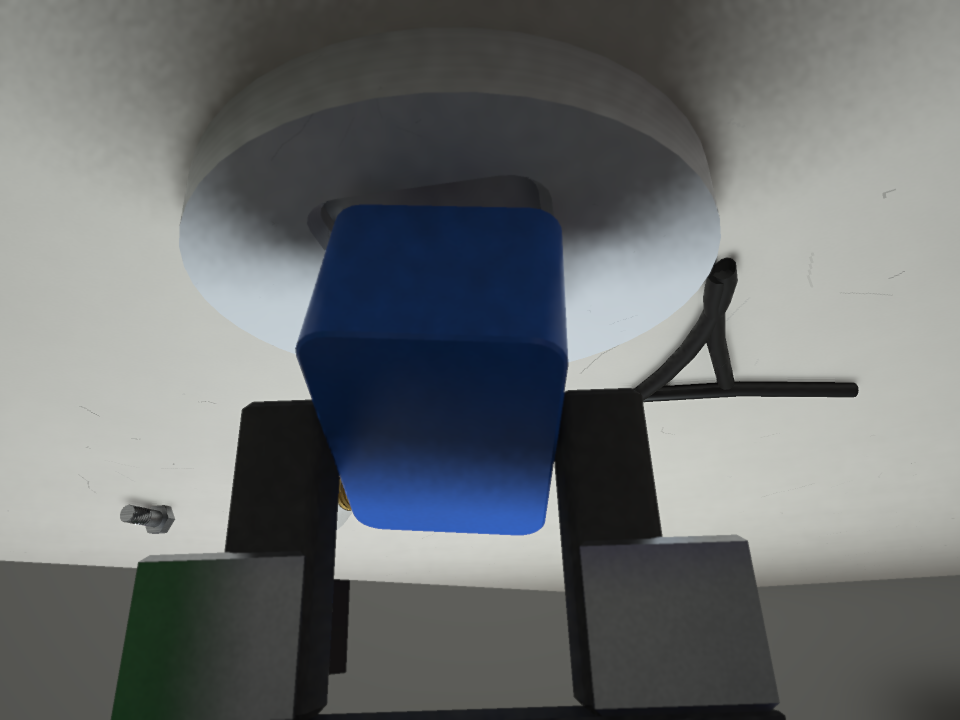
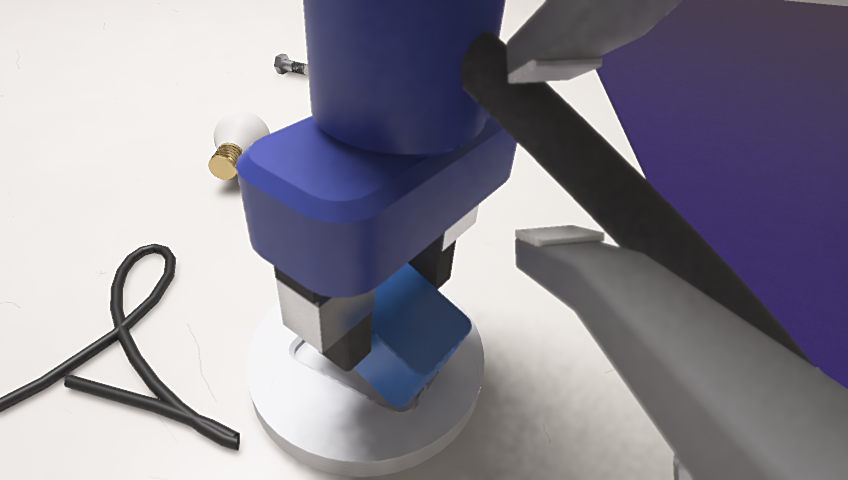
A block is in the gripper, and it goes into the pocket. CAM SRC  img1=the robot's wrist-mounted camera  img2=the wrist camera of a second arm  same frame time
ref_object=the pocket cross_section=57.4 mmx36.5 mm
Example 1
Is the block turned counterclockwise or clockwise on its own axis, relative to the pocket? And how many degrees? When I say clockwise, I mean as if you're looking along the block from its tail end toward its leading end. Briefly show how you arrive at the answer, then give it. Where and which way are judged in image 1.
Across its leading end, its midline runs from [361, 327] to [548, 333]
Matched to the pocket, that would run from [364, 337] to [548, 323]
So it's rolled about 9° clockwise
Answer: Clockwise, 9°

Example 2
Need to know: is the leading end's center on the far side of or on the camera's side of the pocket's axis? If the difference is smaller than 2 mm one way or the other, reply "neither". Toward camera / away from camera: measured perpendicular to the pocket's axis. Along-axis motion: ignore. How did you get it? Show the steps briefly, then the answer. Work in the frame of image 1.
Image 1: leading end at [454, 330], pocket at [456, 284]
Image 2: leading end at [375, 335], pocket at [369, 350]
Let g be the gap along the axis, d the offset away from image 1's camera, and s the offset to the right in image 1
s ≈ -0.7 mm
In image 1 it looks 8.4 mm out along the axis: 0.87 g + 0.49 d = 8.4
In image 2 it looks 2.6 mm across the axis (right is positive): -0.72 d - 0.7 s = 2.6
Solving: g = 11.3 mm, d = -2.9 mm
Answer: Camera's side

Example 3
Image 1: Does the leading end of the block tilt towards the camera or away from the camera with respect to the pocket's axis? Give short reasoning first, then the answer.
If it were straight, the block would be seen about 65° from end-on
It's seen about 48° from end-on
Its tail end leans 65 - 48 = 17° towards the camera, so its leading end points away from the camera
Answer: Away

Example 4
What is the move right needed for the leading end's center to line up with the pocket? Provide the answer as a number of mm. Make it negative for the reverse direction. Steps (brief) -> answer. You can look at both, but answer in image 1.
Leading end at [454, 330], pocket at [456, 284]
Gap along the axis ≈ 11.4 mm
Pushed straight in, it lands at [452, 276]
Its miss has a component of 3.4 px left
Scale that way ≈ 5.15 px/mm
Offset = 3.4 / 5.15 = 0.7 mm
Answer: 0.7

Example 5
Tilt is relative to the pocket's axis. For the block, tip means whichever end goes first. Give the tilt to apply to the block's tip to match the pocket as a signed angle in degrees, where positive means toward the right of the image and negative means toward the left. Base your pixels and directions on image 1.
-5°

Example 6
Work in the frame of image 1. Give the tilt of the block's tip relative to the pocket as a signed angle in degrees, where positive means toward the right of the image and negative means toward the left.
+5°
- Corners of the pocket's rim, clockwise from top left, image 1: [308, 211], [536, 178], [558, 334], [406, 350]
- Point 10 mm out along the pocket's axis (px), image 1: [457, 330]
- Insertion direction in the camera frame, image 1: [-0.03, -0.92, 0.39]
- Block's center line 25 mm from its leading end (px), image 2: [394, 301]
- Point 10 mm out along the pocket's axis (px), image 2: [369, 335]
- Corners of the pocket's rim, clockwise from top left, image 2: [339, 298], [448, 348], [406, 414], [288, 351]
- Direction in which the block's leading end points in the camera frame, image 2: [-0.35, 0.65, 0.68]
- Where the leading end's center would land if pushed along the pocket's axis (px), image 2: [375, 353]

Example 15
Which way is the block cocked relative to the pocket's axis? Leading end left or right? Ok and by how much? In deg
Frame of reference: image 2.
Left, 16°

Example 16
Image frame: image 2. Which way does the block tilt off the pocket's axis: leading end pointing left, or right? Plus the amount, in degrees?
Left, 16°
